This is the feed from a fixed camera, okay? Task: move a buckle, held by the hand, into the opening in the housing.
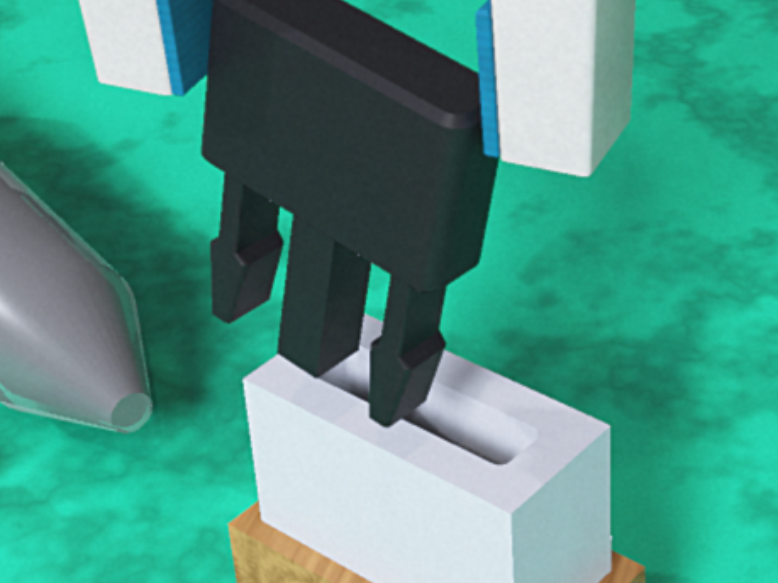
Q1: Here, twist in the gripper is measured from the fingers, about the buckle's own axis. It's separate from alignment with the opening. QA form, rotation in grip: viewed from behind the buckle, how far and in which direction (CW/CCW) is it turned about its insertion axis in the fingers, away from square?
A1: 13° CW

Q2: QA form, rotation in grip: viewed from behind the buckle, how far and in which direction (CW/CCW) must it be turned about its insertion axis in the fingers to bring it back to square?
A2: 13° CCW

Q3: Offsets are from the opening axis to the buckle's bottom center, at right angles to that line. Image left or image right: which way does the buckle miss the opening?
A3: Image left

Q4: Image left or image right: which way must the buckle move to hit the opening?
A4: Image right

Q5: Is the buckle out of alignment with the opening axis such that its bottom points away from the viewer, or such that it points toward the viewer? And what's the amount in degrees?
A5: 4° away

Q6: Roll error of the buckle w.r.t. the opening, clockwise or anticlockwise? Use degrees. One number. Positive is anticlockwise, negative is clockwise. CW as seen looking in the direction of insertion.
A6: 1

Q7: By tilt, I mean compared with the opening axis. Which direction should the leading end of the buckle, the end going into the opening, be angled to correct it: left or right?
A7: right

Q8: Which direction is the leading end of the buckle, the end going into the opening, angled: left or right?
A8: left

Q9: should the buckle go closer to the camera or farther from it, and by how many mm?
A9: farther from the camera, 6 mm

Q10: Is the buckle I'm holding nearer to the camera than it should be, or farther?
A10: It's nearer than it should be.
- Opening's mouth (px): (422, 401)
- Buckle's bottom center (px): (317, 355)
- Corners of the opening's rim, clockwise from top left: (306, 372), (350, 341), (544, 432), (502, 468)
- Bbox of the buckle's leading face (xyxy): [209, 286, 428, 429]
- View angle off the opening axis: 52°
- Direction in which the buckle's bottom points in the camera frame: [-0.15, 0.81, 0.57]
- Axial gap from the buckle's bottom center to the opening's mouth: 13 mm
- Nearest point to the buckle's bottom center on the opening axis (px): (416, 318)
